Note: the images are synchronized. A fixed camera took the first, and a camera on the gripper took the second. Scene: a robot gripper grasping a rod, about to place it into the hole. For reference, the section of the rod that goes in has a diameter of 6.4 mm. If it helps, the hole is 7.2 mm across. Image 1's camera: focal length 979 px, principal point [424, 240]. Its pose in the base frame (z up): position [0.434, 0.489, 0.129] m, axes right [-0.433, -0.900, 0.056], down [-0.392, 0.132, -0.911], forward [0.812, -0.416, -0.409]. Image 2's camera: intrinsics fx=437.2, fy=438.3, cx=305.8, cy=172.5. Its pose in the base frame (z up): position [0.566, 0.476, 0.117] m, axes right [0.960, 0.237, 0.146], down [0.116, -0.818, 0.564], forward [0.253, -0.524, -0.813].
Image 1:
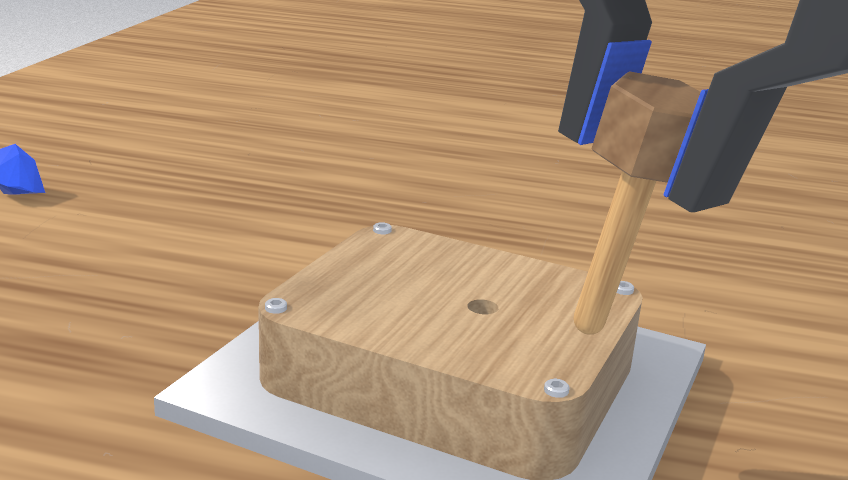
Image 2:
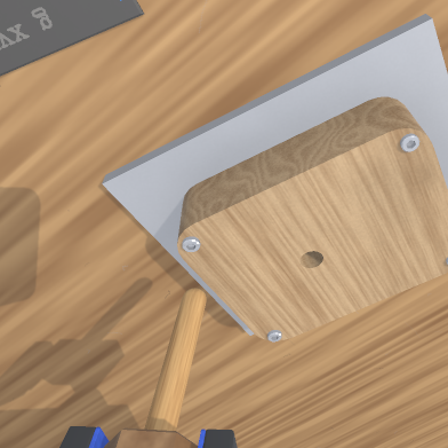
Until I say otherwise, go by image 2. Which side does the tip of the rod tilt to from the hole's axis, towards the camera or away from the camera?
towards
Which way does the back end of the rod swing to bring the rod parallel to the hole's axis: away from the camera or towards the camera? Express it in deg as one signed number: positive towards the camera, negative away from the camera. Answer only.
+3
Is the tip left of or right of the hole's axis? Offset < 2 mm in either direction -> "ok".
left
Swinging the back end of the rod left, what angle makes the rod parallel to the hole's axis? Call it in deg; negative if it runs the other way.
-9
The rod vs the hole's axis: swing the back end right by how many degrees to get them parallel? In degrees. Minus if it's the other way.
+9
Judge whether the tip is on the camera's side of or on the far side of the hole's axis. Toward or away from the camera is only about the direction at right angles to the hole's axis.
camera's side
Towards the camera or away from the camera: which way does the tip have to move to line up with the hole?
away
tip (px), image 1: [585, 331]
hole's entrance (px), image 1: [482, 306]
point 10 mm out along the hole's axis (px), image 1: [486, 267]
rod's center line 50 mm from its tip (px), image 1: [665, 100]
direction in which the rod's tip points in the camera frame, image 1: [-0.20, 0.85, 0.48]
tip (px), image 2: [196, 290]
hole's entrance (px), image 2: [311, 259]
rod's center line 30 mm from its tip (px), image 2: [166, 404]
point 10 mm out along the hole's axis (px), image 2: [317, 285]
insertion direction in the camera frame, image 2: [-0.15, -0.56, 0.81]
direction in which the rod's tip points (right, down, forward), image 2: [0.02, -0.61, 0.79]
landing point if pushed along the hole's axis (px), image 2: [198, 262]
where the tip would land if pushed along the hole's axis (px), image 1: [578, 376]
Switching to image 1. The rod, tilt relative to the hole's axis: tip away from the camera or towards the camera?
away
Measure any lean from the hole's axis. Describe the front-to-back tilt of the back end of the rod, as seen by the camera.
Leaning toward the camera
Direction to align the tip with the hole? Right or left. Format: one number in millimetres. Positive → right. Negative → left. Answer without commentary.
-22
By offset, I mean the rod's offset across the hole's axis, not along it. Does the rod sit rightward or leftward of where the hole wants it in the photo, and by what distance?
Rightward, 22 mm
